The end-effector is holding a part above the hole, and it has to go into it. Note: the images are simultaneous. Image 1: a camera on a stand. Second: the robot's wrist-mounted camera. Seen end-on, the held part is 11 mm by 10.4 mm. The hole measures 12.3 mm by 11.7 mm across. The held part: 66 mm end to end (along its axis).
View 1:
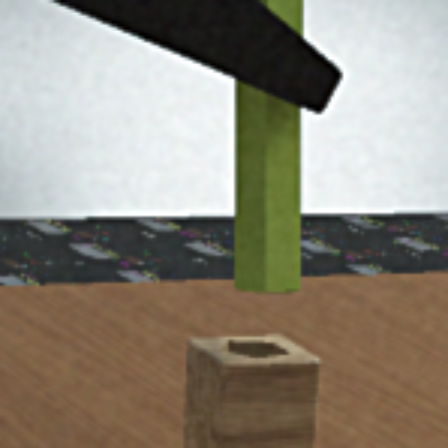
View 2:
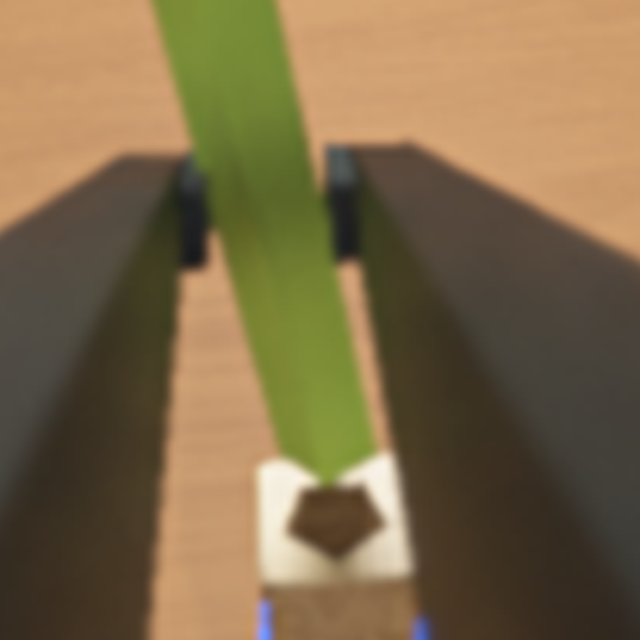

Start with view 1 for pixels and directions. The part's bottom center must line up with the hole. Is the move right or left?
Left

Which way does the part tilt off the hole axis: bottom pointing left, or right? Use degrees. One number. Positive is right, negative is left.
3

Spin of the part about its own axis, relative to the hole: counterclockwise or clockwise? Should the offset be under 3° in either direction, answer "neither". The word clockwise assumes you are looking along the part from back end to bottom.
Clockwise

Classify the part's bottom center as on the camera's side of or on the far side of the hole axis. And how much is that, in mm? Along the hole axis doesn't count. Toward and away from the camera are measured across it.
Far side, 0.6 mm

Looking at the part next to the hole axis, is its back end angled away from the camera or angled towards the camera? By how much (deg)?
Away, 6°

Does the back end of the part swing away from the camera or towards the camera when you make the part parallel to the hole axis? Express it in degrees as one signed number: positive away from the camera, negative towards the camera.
-6
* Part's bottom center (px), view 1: (268, 290)
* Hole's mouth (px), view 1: (254, 348)
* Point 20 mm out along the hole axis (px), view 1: (261, 230)
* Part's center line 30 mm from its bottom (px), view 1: (269, 104)
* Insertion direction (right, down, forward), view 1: [-0.09, 0.93, 0.37]
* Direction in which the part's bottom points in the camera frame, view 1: [-0.03, 0.96, 0.27]
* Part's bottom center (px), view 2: (332, 448)
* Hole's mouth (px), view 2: (334, 517)
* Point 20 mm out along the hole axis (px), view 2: (327, 400)
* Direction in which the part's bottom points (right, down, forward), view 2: [0.21, 0.83, 0.52]
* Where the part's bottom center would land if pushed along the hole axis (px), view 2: (335, 504)
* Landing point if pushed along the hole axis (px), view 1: (265, 348)
